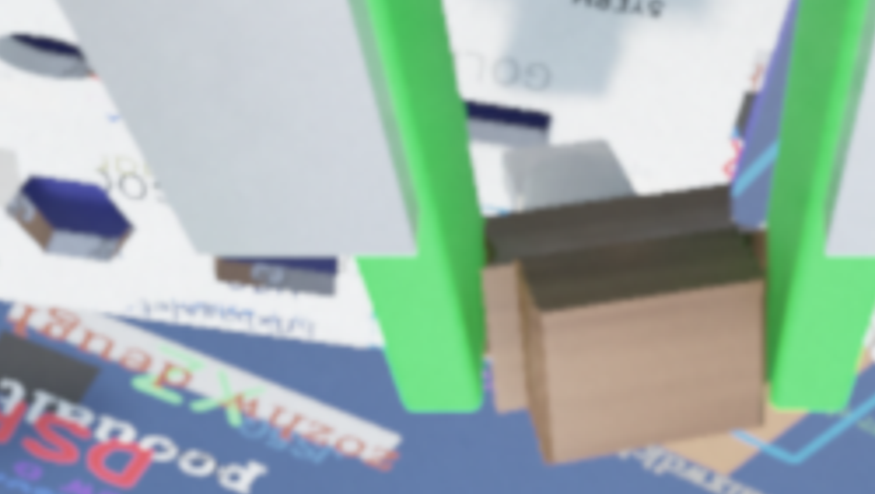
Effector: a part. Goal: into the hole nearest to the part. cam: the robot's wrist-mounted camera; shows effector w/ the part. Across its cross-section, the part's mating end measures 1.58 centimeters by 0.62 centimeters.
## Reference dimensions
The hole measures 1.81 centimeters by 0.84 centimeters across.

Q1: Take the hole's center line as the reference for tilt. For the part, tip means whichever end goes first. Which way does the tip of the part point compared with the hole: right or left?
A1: Left

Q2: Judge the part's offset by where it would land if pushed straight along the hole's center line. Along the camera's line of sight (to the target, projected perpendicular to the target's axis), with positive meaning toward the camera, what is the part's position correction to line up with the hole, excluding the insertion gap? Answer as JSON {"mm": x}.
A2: {"mm": -5}

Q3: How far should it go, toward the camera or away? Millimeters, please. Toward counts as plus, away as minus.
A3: -5 mm

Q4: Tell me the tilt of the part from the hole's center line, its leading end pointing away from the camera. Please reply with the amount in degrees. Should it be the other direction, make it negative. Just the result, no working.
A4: +18.3

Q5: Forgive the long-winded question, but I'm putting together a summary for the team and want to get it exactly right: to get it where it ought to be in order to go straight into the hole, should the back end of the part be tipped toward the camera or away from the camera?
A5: Away

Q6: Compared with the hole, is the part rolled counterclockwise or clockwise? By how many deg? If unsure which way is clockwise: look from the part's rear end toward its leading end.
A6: 11.1° counterclockwise

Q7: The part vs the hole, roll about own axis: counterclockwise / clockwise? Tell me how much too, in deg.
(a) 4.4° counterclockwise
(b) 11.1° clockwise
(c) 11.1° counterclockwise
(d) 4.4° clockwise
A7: c
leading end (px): (555, 162)
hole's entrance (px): (493, 125)
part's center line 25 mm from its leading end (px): (591, 238)
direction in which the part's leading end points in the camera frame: [-0.24, -0.48, 0.84]
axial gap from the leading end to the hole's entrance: 13 mm
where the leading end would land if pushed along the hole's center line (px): (559, 105)
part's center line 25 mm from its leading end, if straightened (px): (546, 285)
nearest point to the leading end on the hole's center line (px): (486, 183)
